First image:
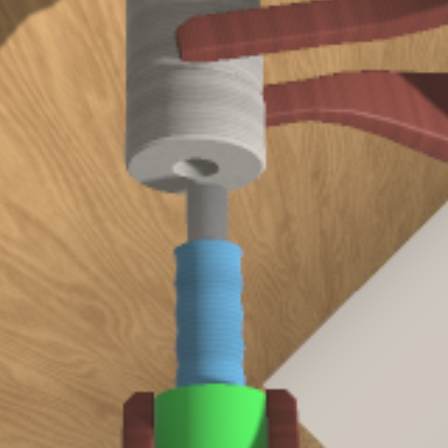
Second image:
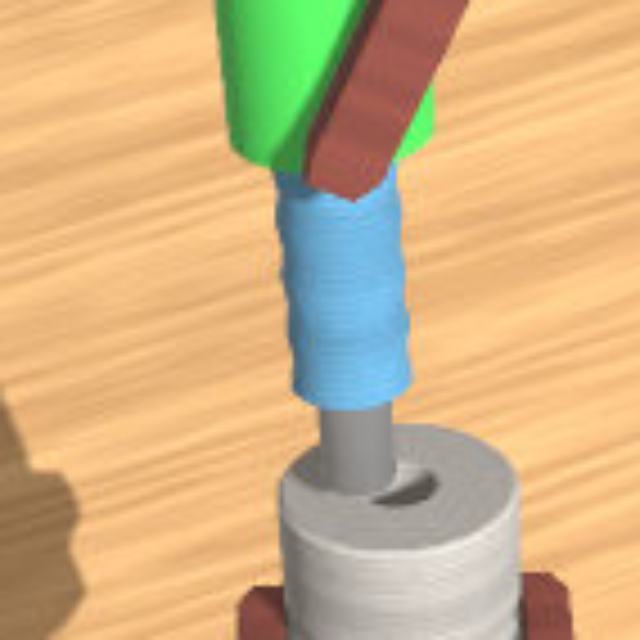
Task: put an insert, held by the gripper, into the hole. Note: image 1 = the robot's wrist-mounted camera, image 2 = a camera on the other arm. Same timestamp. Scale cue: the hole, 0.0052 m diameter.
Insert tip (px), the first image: (207, 190)
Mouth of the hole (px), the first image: (195, 168)
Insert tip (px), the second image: (360, 477)
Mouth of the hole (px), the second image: (398, 484)
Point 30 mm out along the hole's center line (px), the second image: (378, 64)
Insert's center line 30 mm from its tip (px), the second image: (325, 51)
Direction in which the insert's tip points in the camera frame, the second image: [0.03, 0.85, 0.53]
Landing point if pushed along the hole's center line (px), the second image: (361, 498)
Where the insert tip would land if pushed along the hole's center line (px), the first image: (206, 177)
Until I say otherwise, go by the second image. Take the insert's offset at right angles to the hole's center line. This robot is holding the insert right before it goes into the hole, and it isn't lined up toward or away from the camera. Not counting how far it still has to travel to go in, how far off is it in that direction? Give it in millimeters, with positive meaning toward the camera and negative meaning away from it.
+1.4 mm
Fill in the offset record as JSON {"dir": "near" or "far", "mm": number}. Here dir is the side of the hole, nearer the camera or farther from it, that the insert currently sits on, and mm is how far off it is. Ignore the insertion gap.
{"dir": "near", "mm": 1.4}
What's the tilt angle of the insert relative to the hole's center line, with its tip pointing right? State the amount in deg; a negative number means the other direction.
1
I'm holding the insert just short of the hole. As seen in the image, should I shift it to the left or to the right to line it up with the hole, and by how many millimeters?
To the right, 2.5 mm
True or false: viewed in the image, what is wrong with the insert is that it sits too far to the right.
False
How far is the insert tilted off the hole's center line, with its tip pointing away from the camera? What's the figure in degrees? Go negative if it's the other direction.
0
